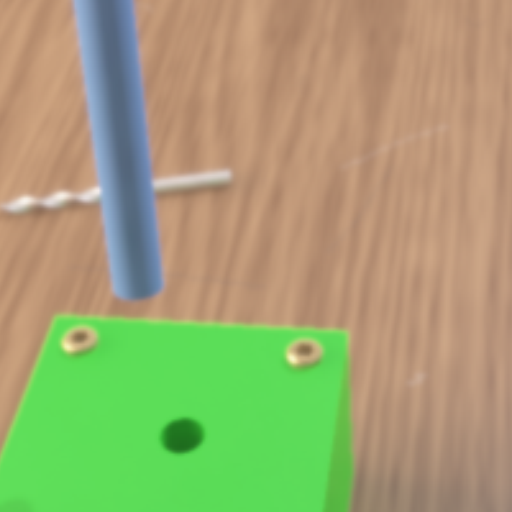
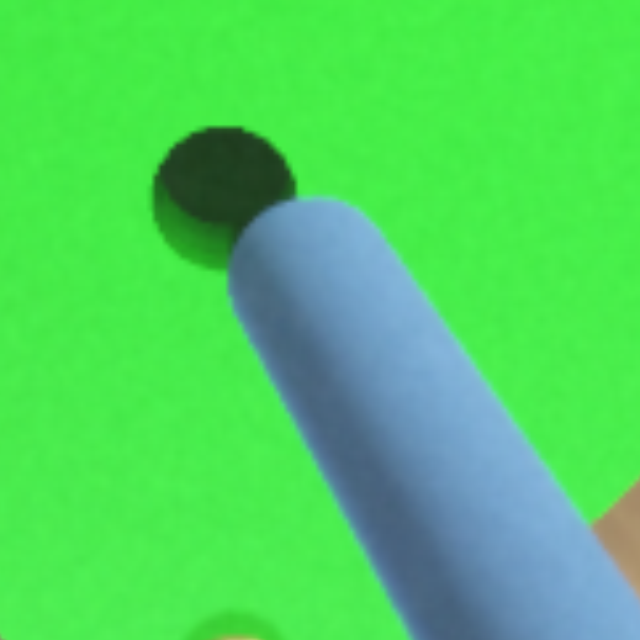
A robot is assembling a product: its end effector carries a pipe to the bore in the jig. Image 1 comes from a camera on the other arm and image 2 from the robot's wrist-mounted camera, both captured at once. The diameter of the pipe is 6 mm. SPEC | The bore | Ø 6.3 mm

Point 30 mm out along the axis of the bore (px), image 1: (147, 272)
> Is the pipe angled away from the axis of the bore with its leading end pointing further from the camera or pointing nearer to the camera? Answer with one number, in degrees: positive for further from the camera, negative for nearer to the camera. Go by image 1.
-13
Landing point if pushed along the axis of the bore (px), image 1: (169, 422)
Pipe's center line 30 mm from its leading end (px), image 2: (504, 591)
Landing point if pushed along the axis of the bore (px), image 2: (297, 196)
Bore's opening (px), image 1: (182, 435)
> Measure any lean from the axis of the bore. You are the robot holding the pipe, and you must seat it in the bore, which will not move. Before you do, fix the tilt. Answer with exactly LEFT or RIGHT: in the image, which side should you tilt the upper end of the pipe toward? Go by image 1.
LEFT
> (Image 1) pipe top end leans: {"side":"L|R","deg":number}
{"side":"R","deg":5}
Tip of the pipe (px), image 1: (138, 287)
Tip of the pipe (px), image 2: (309, 277)
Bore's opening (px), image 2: (224, 198)
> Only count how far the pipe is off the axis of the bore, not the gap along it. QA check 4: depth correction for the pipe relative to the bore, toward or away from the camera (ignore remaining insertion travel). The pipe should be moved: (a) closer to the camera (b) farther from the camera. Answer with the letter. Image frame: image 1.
a
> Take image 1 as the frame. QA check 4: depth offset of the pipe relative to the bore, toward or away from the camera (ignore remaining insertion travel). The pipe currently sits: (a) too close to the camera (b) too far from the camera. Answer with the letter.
b
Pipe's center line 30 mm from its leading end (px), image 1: (108, 40)
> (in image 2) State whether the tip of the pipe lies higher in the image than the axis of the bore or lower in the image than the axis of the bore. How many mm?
Higher, 0.1 mm
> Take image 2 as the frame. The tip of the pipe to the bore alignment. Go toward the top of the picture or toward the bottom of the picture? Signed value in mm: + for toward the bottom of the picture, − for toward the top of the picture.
+0.1
